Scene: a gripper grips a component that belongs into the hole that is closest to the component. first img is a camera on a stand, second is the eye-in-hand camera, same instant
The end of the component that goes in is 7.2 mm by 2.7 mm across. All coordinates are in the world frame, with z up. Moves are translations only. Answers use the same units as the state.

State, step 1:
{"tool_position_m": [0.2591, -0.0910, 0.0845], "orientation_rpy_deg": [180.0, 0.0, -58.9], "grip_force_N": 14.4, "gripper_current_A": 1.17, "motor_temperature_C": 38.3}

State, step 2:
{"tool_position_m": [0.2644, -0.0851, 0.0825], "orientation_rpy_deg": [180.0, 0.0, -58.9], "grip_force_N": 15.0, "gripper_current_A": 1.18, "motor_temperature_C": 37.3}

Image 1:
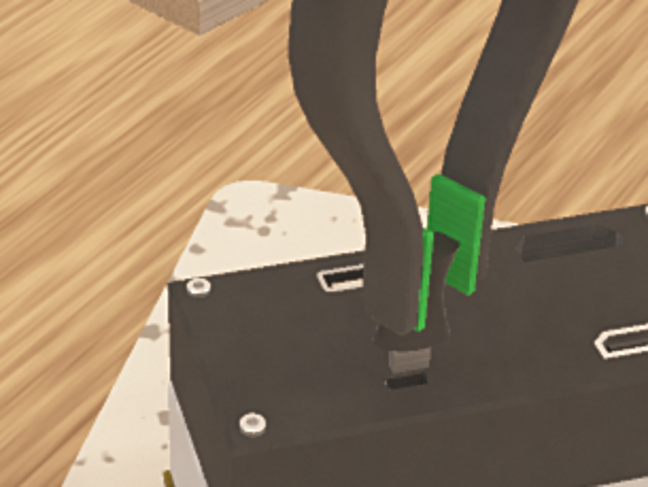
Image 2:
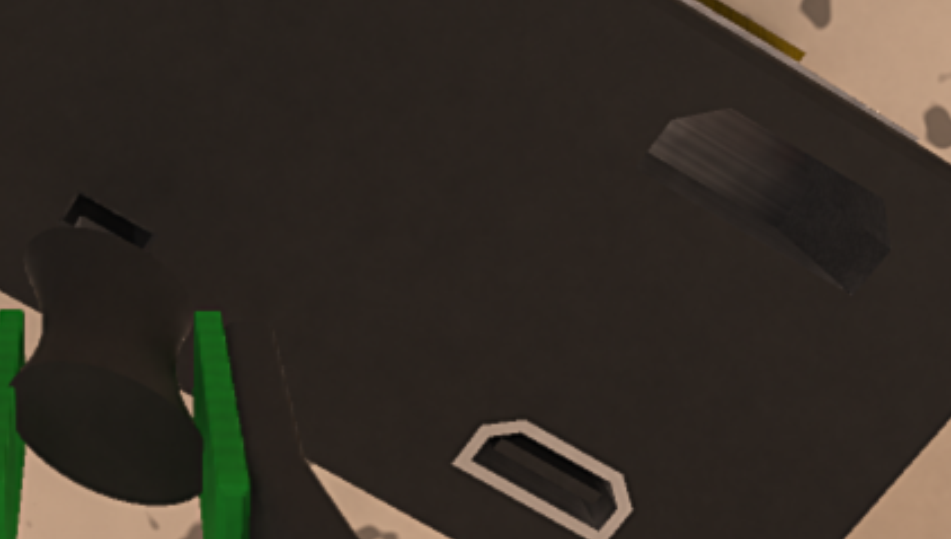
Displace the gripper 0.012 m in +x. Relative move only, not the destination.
[0.0120, 0.0000, 0.0000]
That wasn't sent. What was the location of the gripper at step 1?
[0.2591, -0.0910, 0.0845]
